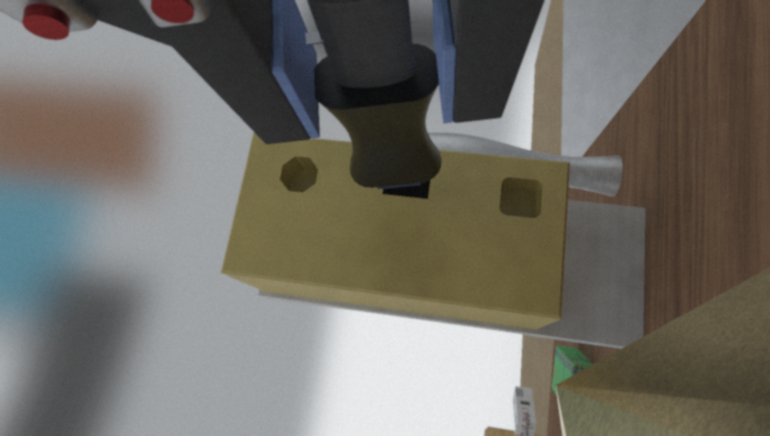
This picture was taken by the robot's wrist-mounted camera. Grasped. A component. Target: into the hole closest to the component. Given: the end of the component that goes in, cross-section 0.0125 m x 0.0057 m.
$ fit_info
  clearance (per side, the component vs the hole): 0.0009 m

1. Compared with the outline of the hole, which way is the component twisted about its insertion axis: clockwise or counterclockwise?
It's twisted counterclockwise.
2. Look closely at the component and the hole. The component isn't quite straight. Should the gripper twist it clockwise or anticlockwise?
clockwise
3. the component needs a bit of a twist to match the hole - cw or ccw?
cw
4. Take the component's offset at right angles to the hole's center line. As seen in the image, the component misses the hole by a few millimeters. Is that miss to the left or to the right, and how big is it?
To the left, 2 mm
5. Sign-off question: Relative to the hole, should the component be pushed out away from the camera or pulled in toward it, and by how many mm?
Out away from the camera, 1 mm
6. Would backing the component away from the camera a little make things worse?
No
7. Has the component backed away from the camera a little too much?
No
